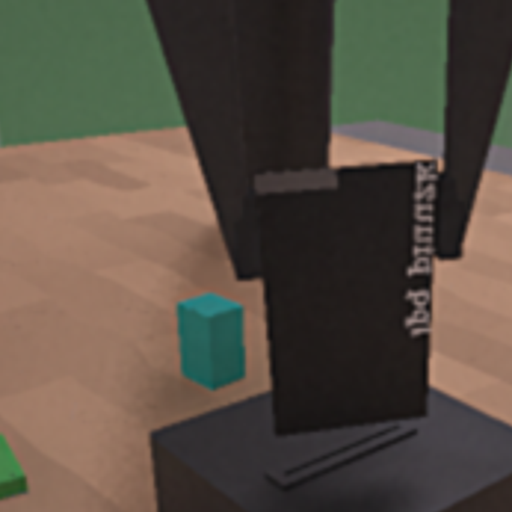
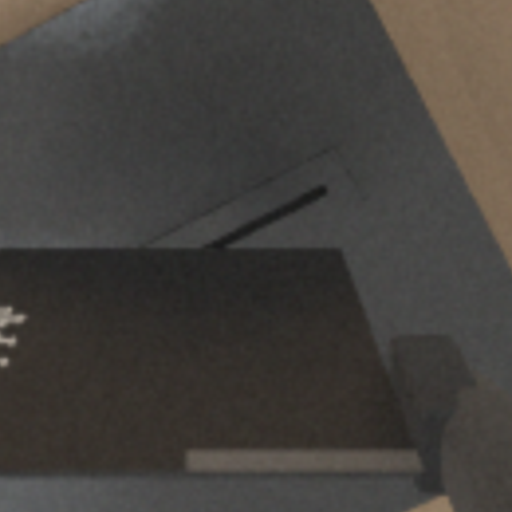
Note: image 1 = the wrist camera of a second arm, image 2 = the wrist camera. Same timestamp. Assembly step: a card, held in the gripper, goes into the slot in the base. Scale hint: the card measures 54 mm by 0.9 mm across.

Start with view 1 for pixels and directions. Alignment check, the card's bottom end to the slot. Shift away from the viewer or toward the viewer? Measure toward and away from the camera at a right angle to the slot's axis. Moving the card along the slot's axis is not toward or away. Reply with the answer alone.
away

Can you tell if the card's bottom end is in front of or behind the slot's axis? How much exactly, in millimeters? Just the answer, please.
in front, 5.4 mm

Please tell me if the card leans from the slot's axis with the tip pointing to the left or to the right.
right

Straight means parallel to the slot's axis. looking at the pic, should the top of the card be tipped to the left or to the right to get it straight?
right

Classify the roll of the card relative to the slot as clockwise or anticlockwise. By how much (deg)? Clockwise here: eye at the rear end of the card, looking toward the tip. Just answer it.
clockwise, 28.7 degrees

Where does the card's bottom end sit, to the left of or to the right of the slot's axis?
right

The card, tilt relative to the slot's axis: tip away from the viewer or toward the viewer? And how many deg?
away, 0.7 degrees

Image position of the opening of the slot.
(345, 448)

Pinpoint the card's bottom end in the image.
(352, 426)

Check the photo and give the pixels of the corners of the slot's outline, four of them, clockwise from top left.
(283, 472), (396, 425), (400, 427), (287, 475)

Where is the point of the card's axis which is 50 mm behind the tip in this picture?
(349, 287)

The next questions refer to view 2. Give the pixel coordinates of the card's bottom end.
(169, 250)

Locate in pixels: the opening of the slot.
(179, 264)

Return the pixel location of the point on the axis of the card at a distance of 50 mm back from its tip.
(162, 356)

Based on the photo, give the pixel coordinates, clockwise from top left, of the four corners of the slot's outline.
(37, 331), (321, 184), (327, 195), (42, 341)

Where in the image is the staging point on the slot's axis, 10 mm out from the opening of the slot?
(175, 281)

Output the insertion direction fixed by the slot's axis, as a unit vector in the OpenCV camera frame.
[0.06, -0.20, 0.98]

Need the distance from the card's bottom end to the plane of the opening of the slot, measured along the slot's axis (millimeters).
12.3 mm

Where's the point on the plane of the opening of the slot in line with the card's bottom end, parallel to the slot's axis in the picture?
(175, 231)

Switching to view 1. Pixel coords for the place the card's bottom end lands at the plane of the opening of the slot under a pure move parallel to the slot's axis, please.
(350, 456)

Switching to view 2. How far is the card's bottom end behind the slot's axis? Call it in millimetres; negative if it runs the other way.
-5.3

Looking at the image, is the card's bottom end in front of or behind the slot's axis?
in front

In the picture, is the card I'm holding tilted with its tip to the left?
Yes
